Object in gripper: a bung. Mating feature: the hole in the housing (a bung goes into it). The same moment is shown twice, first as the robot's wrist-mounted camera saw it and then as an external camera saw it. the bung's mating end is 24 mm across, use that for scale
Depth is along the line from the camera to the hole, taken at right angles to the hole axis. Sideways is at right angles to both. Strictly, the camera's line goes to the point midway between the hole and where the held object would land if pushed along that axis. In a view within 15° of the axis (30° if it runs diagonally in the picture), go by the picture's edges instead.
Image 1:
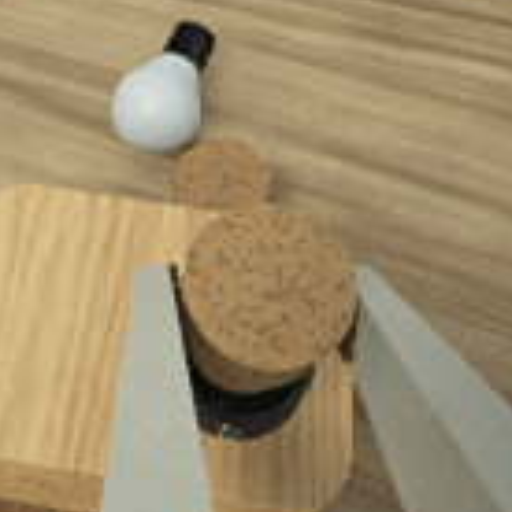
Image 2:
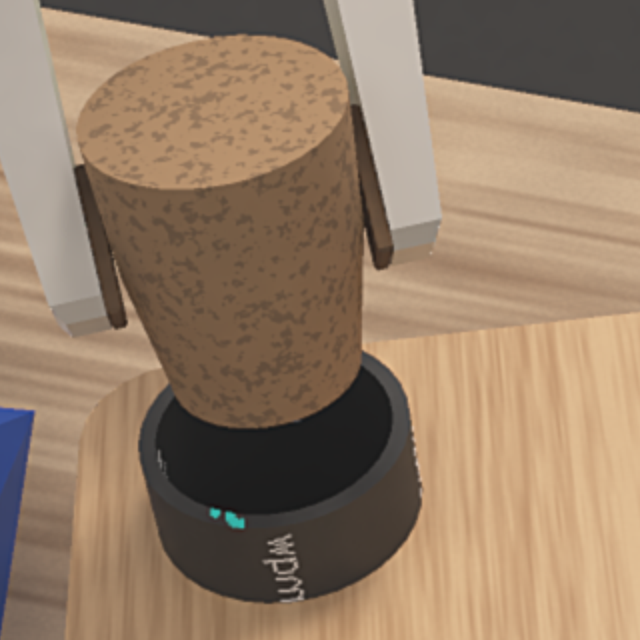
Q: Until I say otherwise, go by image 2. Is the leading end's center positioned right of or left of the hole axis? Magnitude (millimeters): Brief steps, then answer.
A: Leading end at [266, 365], hole at [273, 428]
Gap along the axis ≈ 7.8 mm
Pushed straight in, it lands at [277, 421]
Its miss has a component of 5.4 px right
Scale that way ≈ 9.82 px/mm
Offset = 5.4 / 9.82 = 0.5 mm
Answer: 0.5 mm right
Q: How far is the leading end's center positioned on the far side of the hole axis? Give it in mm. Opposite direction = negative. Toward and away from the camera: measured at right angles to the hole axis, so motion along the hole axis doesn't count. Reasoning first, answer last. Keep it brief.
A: Image 2: leading end at [266, 365], hole at [273, 428]
Image 1: leading end at [241, 336], hole at [239, 345]
Let g be the gap along the axis, d the offset away from image 2's camera, and s the offset to the right in image 2
s ≈ 0.5 mm
In image 2 it looks 6.3 mm out along the axis: 0.73 g + 0.68 d = 6.3
In image 1 it looks 1.6 mm out along the axis: 0.34 g - 0.87 d - 0.36 s = 1.6
Solving: g = 7.7 mm, d = 1.0 mm
Answer: 1.0
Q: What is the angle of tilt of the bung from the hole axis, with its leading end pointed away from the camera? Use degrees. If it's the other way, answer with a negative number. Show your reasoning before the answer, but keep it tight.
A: Leading end at [266, 365]
30 mm back along its center line: [213, 114]
If it were straight, that would be at [216, 127]
The difference has a component of 14.2 px farther from the camera
At about 6.47 px/mm, that's 14.2 / 6.47 = 2.2 mm
Its back end leans asin(2.2 / 30) = 4° that way, so its leading end points closer to the camera
Answer: -4
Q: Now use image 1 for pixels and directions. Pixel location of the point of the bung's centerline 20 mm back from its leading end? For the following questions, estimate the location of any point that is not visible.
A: [258, 303]
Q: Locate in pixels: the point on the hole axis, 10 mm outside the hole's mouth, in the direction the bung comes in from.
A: [246, 327]
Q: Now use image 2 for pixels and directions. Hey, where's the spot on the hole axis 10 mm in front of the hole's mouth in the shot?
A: [258, 356]
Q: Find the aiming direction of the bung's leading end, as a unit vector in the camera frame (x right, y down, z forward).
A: [0.12, 0.76, 0.64]
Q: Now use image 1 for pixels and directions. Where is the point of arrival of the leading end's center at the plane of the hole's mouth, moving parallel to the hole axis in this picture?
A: [236, 350]
